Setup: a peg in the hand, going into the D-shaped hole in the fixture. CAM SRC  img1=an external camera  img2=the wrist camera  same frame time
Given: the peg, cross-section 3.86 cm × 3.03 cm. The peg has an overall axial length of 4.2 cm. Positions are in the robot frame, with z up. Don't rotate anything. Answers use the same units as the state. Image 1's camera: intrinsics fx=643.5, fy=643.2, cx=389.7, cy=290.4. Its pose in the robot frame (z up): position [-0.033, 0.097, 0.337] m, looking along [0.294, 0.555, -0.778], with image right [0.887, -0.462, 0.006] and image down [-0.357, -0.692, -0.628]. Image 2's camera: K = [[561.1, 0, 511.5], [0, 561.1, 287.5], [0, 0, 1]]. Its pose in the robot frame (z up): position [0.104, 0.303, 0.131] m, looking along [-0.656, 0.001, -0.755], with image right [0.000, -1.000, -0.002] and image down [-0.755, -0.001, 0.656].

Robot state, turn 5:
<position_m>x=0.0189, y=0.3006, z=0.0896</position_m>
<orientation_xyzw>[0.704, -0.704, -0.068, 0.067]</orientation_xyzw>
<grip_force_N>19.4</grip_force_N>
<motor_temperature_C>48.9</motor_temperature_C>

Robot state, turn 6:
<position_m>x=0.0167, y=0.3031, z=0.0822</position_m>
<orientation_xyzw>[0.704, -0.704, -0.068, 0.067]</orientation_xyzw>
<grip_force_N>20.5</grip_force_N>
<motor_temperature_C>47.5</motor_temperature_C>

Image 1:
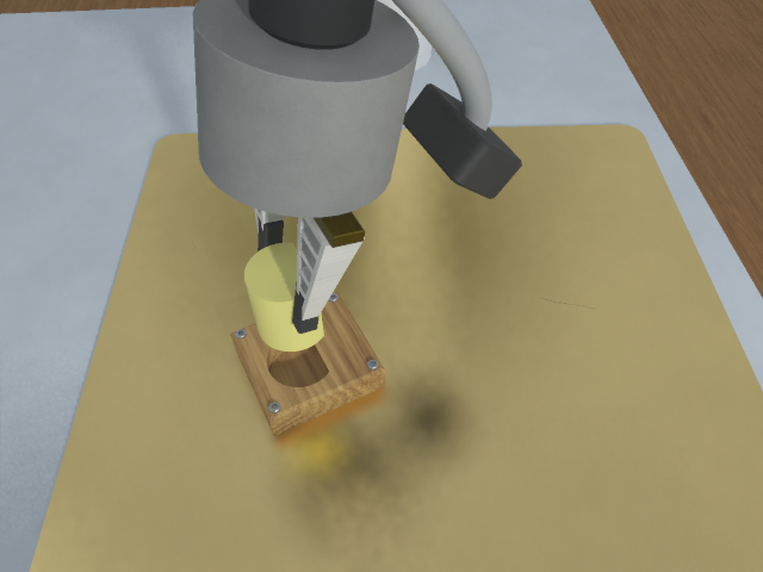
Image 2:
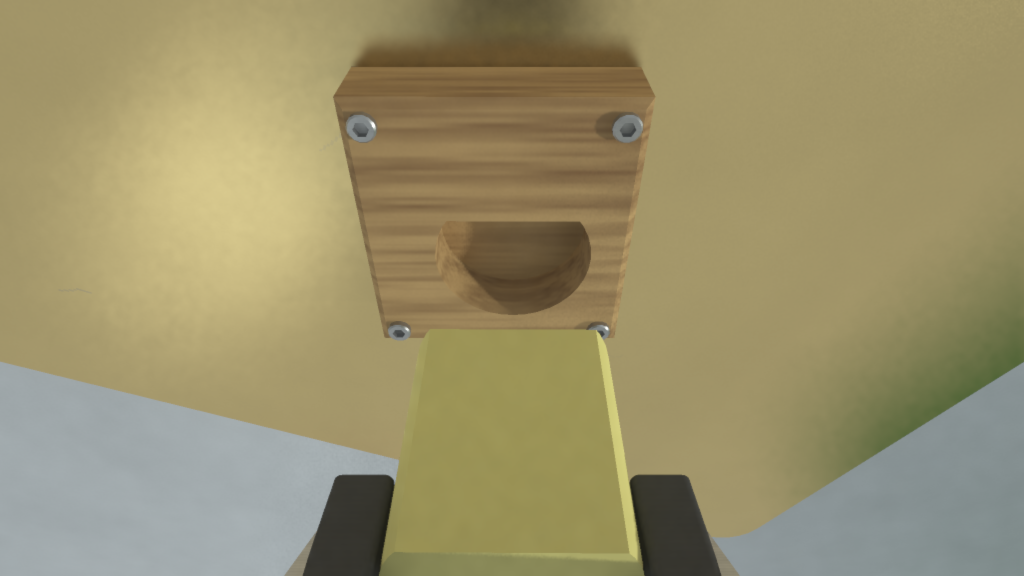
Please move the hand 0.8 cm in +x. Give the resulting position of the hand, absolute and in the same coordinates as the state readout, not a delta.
x=0.0247, y=0.3031, z=0.0822

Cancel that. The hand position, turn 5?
x=0.0189, y=0.3006, z=0.0896

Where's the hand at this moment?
x=0.0167, y=0.3031, z=0.0822

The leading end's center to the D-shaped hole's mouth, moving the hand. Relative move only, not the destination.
x=0.0000, y=0.0000, z=-0.0359

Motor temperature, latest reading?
47.5 C
